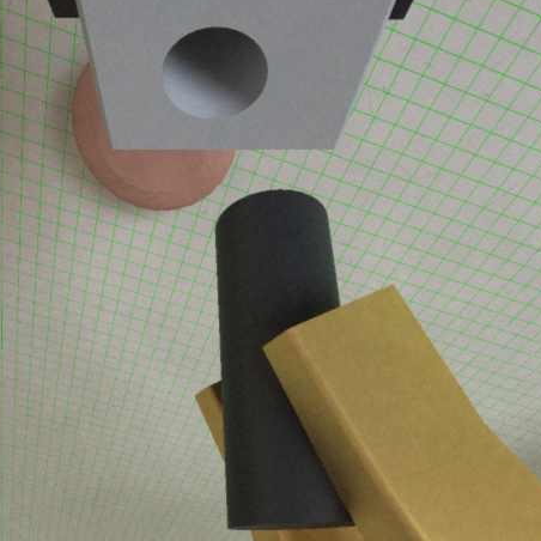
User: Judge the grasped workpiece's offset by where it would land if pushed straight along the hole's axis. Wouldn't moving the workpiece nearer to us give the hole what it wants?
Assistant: Yes
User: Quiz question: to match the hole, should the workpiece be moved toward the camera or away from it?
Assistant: Toward it
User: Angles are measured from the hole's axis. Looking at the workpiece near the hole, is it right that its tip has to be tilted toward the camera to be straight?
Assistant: Yes
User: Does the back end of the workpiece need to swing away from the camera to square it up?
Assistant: Yes
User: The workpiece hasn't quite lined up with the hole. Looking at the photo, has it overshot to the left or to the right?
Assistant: It has overshot to the right.
